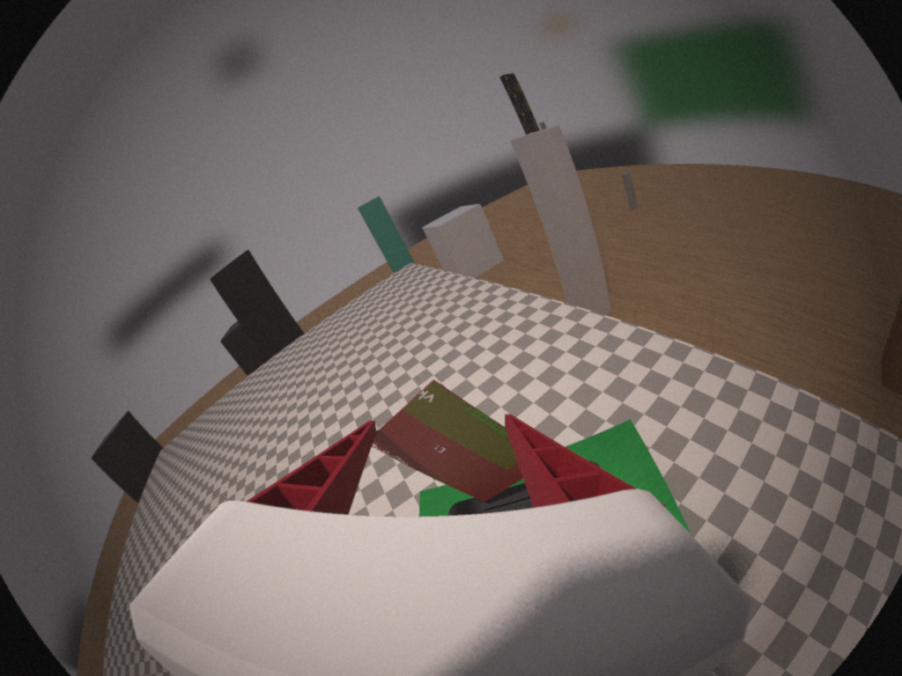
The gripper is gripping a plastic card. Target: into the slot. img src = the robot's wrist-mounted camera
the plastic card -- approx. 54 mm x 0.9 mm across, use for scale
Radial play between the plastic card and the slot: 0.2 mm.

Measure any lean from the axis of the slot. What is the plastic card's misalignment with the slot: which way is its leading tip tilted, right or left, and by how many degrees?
Right, 22 degrees
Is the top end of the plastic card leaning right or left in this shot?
Left.
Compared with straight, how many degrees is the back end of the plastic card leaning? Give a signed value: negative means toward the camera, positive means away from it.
+9°
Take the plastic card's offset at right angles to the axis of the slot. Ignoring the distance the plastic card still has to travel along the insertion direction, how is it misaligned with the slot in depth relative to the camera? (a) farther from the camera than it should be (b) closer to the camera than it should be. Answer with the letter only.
a
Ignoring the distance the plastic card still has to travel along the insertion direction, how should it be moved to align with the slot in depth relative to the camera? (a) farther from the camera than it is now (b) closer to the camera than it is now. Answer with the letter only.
b
